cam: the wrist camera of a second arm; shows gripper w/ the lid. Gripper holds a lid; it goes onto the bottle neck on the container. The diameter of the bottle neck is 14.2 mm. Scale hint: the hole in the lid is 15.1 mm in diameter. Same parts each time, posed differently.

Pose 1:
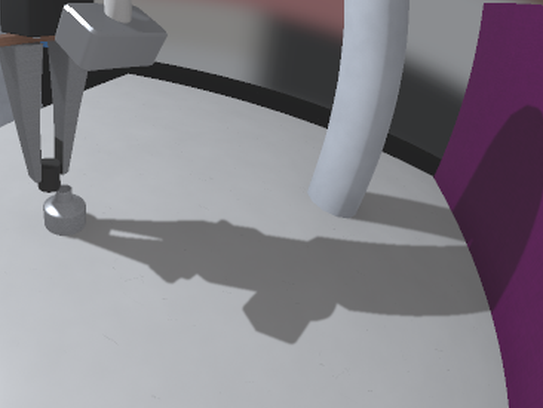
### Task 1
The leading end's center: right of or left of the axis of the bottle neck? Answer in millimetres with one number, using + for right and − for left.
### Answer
-12
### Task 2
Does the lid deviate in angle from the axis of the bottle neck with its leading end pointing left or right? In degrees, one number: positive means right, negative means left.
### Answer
-2
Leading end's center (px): x=49, y=186

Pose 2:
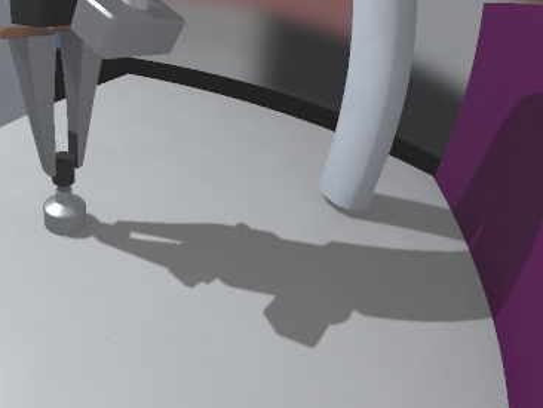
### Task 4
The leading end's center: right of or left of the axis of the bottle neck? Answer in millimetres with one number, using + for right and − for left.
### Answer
0
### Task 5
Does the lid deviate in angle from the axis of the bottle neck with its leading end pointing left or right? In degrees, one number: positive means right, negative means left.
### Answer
0
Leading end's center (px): x=63, y=180

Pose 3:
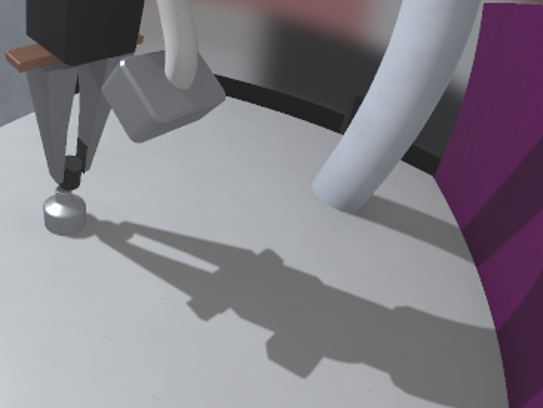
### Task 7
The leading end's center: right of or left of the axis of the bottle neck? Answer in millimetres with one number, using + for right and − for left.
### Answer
5
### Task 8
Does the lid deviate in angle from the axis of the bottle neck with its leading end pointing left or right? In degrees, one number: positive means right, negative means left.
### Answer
-4
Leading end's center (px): x=69, y=182

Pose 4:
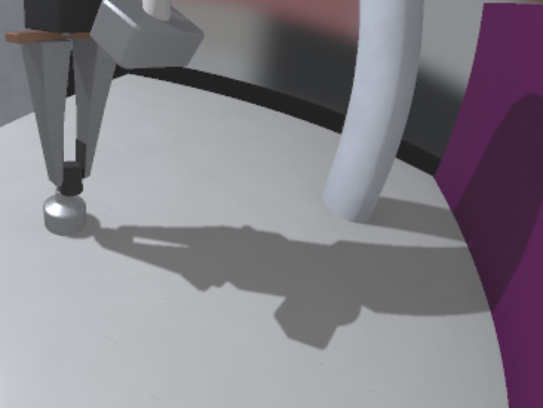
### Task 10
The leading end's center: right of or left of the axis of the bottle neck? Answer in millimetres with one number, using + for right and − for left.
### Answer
7
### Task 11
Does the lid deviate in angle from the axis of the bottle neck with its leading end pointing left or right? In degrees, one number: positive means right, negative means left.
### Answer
6
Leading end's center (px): x=71, y=190

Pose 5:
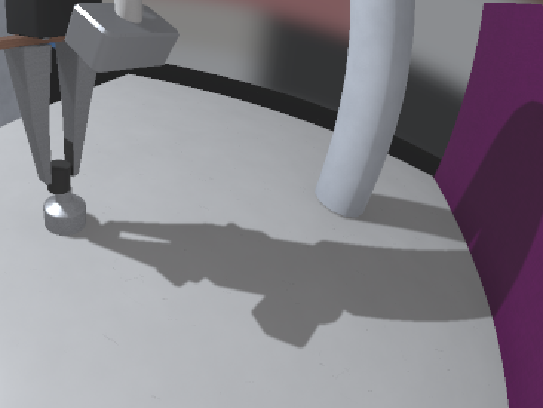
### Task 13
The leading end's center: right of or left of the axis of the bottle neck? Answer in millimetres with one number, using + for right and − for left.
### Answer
-4
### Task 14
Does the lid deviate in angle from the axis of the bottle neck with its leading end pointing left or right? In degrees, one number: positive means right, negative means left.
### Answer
-2
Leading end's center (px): x=58, y=188

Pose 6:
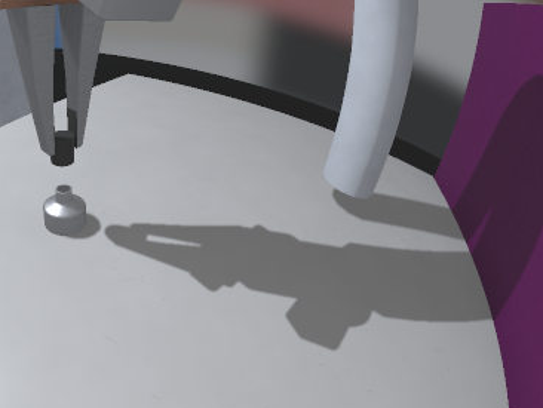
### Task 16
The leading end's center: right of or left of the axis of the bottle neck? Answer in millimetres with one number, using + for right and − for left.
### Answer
0
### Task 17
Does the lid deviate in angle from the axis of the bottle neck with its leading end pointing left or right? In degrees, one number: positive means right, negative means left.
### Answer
0
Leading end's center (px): x=62, y=161

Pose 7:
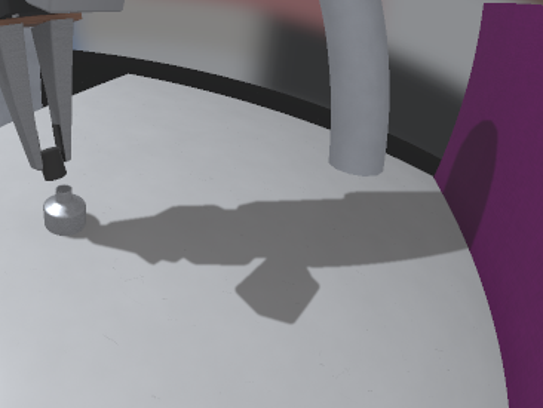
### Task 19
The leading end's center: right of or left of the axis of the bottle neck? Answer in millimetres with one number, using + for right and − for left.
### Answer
-6
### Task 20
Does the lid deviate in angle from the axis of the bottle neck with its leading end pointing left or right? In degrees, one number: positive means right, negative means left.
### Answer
14
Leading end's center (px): x=55, y=176

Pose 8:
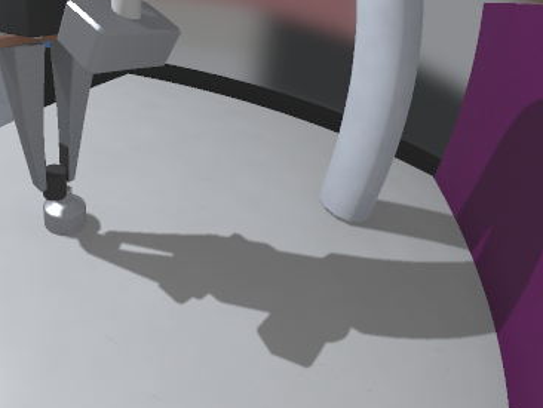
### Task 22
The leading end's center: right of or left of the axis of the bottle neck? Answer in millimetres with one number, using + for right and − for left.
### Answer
-7
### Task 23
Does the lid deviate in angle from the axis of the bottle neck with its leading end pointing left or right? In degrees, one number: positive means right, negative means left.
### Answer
0
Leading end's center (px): x=55, y=194
